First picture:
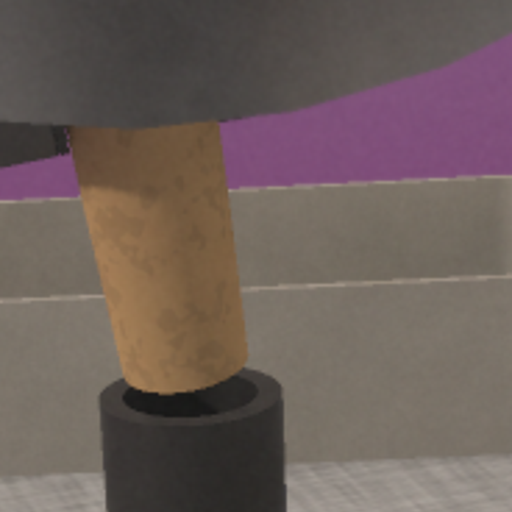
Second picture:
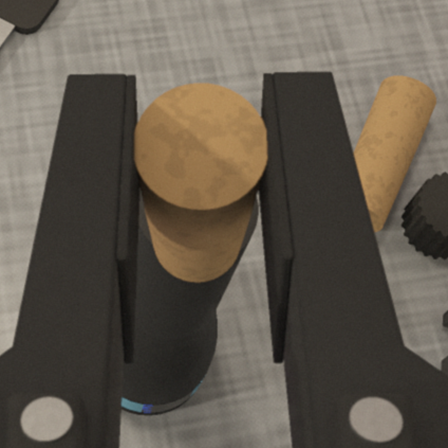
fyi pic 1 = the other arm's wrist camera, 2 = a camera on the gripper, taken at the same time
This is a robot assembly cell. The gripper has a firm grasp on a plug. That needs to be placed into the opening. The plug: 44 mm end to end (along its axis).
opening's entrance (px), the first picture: (190, 394)
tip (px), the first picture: (185, 363)
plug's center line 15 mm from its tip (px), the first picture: (163, 242)
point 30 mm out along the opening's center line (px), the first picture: (177, 145)
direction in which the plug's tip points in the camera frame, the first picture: [0.18, 0.84, 0.52]
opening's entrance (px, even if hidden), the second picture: (197, 205)
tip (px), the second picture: (196, 239)
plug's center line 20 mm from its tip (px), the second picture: (198, 203)
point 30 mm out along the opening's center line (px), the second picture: (223, 124)
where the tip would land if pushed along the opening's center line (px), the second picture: (191, 254)
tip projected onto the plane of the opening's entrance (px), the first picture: (188, 421)
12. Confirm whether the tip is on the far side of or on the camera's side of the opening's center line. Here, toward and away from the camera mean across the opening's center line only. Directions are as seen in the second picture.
camera's side
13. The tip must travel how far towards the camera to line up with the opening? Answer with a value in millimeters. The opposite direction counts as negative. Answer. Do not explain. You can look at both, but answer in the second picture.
-9
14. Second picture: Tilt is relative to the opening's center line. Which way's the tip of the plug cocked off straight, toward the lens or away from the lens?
Away
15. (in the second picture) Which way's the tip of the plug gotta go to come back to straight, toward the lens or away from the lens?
Toward
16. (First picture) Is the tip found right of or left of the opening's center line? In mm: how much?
0 mm
